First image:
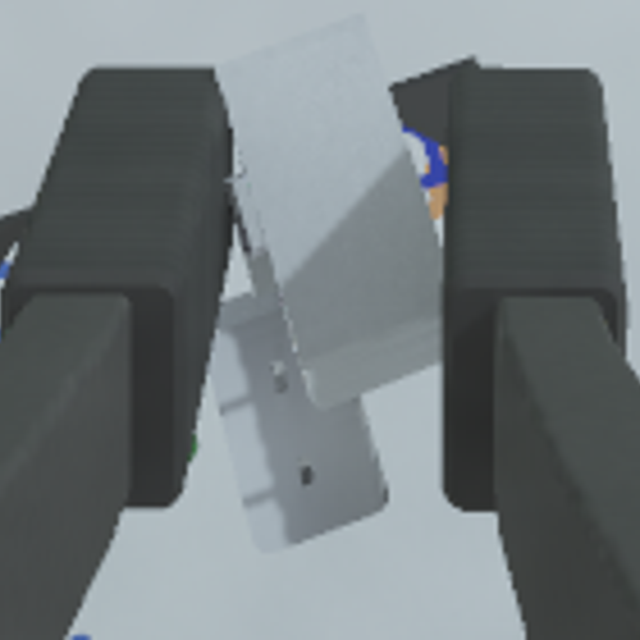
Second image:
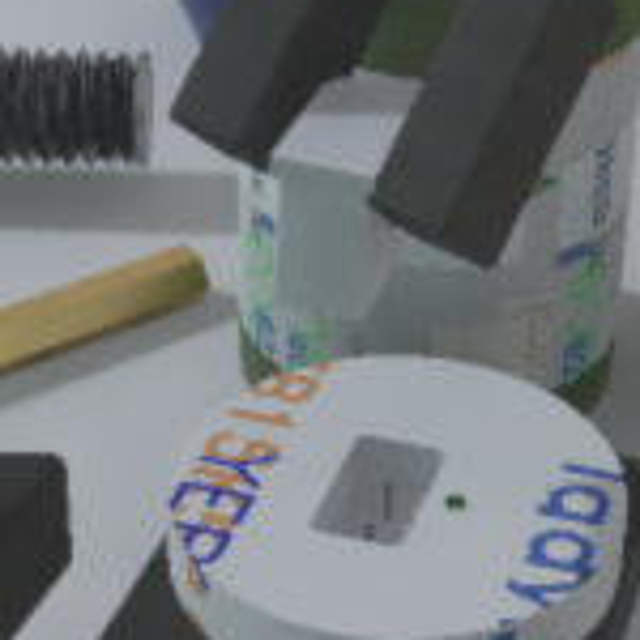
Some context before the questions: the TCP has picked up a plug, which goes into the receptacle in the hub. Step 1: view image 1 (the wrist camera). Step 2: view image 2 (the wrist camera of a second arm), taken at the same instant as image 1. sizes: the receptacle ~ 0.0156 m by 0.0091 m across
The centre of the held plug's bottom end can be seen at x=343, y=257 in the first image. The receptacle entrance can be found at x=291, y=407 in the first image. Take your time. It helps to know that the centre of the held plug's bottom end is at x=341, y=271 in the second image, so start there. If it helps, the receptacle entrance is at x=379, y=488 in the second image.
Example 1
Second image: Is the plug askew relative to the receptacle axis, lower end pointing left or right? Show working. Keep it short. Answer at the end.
Lower end at x=341, y=271
10 mm back along its center line: x=348, y=174
If it were straight, that would be at x=344, y=174
The difference has a component of 4.3 px right
At about 11.63 px/mm, that's 4.3 / 11.63 = 0.4 mm
Its upper end leans asin(0.4 / 10) = 2° that way, so its lower end points left
=> left
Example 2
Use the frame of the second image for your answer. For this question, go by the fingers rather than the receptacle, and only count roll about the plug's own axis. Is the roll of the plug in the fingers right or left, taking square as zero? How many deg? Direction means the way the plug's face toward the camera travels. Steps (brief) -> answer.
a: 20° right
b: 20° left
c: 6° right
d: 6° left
Across its lower end, its midline runs from x=295, y=262 to x=387, y=281
Square in the fingers, that would run from x=303, y=255 to x=379, y=289
So it's rolled about 20° right
=> a
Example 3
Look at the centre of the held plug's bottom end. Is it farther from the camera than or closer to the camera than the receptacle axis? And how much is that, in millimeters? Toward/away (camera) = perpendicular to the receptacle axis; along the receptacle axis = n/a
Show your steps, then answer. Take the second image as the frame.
The second image: lower end at x=341, y=271, receptacle at x=379, y=488
The first image: lower end at x=343, y=257, receptacle at x=291, y=407
Let g be the gap along the axis, d the offset away from the second image's camera, and s the offset to the right in the second image
s ≈ -4.2 mm
In the second image it looks 19.1 mm out along the axis: 0.79 g + 0.62 d + 0.01 s = 19.1
In the first image it looks 7.4 mm out along the axis: 0.26 g - 0.86 d - 0.43 s = 7.4
Solving: g = 23.7 mm, d = 0.7 mm
=> farther, 0.7 mm
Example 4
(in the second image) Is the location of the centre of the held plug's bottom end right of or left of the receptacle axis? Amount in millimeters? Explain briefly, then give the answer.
Lower end at x=341, y=271, receptacle at x=379, y=488
Gap along the axis ≈ 23.9 mm
Pushed straight in, it lands at x=335, y=484
Its miss has a component of 44.9 px left
Scale that way ≈ 10.64 px/mm
Offset = 44.9 / 10.64 = 4.2 mm
=> left, 4.2 mm
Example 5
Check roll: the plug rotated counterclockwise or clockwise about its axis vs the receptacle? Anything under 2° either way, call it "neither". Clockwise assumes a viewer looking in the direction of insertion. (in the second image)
neither
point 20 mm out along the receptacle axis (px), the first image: x=280, y=312
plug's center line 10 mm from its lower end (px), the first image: x=337, y=207
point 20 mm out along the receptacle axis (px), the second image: x=387, y=313
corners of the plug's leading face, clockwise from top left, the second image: x=321, y=223, x=410, y=241, x=362, y=324, x=267, y=304
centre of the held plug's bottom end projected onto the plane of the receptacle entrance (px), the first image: x=349, y=375
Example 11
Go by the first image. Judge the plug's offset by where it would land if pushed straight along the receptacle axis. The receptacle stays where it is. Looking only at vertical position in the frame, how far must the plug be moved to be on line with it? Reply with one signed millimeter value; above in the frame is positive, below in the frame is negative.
-2.0 mm
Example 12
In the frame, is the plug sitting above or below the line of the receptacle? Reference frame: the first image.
Above
